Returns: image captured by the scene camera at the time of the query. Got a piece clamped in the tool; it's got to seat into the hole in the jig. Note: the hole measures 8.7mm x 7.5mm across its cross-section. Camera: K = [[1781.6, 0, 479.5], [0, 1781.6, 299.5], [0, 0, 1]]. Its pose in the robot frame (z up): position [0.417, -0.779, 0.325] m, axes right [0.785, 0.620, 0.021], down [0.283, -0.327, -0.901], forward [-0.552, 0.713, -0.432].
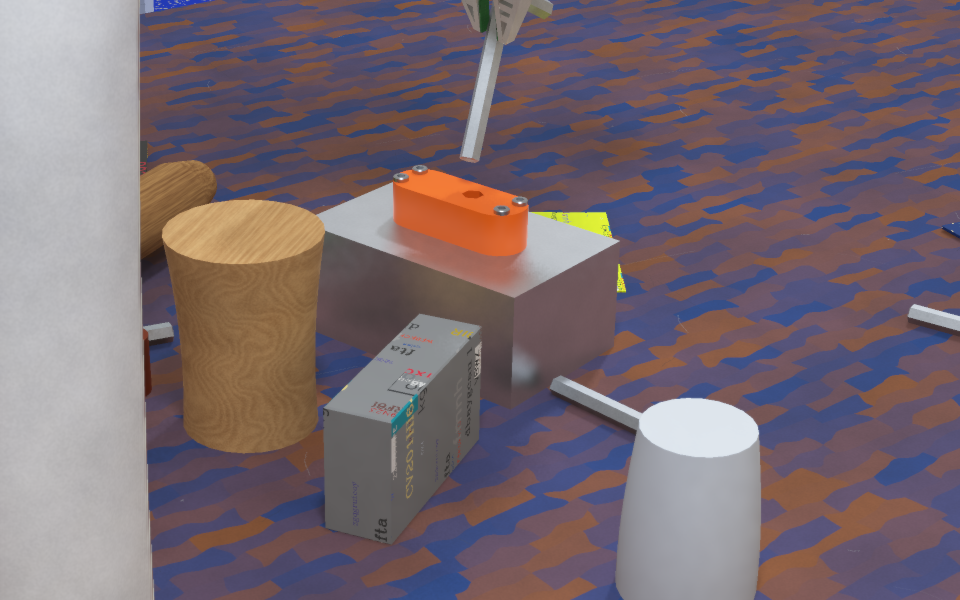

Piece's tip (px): [469, 160]
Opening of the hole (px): [472, 194]
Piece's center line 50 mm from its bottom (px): [495, 37]
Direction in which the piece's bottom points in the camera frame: [-0.20, 0.97, -0.10]
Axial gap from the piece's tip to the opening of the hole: 11.4 mm
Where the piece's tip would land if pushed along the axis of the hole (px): [468, 187]

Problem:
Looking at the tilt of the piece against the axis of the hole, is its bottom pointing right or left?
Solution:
Left

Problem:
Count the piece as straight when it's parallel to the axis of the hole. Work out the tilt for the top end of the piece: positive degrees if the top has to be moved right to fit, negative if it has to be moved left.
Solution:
-11°

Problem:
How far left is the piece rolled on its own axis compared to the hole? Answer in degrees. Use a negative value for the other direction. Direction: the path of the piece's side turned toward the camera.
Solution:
10

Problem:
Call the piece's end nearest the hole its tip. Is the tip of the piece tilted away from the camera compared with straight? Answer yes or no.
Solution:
no

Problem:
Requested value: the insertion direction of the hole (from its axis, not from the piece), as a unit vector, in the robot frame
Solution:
[0.00, 0.00, -1.00]

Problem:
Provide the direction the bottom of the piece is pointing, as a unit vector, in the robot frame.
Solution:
[0.17, -0.52, -0.84]

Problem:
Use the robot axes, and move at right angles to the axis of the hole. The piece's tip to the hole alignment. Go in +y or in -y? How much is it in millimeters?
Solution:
-y, 4.3 mm

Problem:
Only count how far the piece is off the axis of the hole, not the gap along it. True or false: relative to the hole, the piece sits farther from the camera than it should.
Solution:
True

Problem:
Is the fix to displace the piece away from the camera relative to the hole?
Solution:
No
